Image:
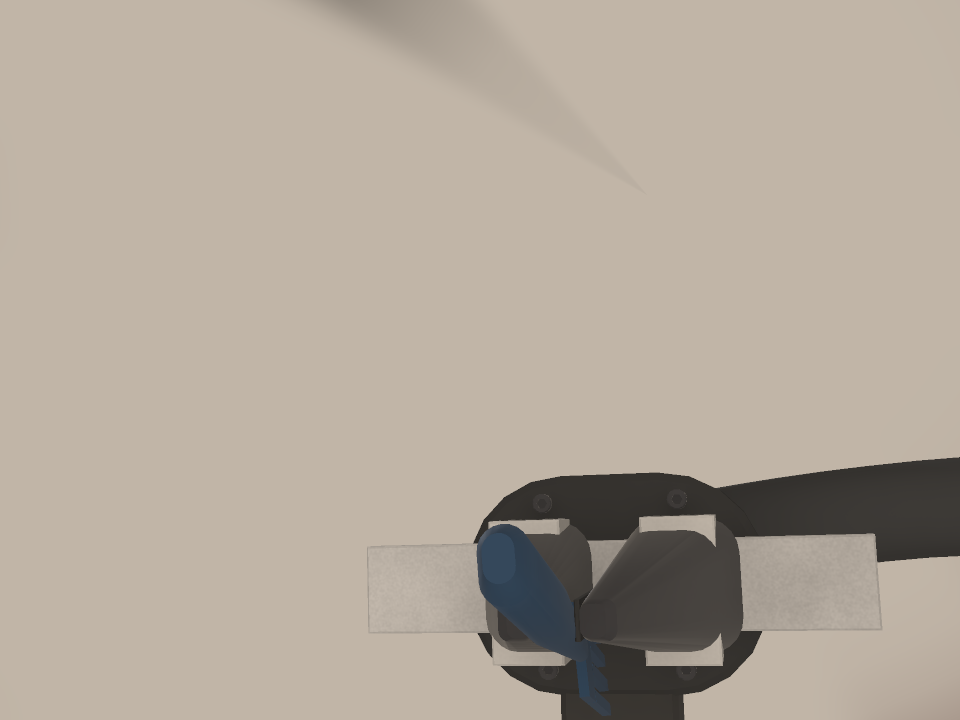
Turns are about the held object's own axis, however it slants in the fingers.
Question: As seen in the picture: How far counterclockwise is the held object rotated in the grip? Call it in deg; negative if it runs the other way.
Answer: 6
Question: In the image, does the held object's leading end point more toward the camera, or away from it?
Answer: Toward
